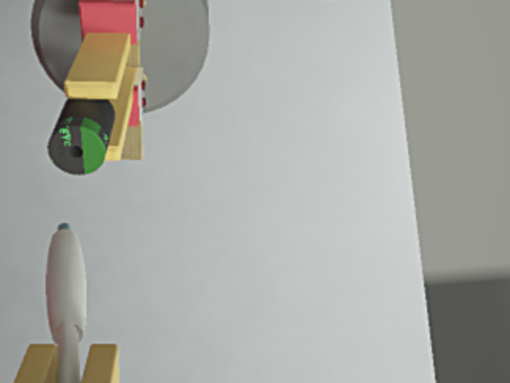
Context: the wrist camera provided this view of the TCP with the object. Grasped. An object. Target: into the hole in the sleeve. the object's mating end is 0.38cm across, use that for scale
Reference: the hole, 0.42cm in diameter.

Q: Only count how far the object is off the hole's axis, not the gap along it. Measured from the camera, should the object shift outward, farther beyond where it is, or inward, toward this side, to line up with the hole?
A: Inward

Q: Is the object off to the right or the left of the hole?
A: It's off to the right.

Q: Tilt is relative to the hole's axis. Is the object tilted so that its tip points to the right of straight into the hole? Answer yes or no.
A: no
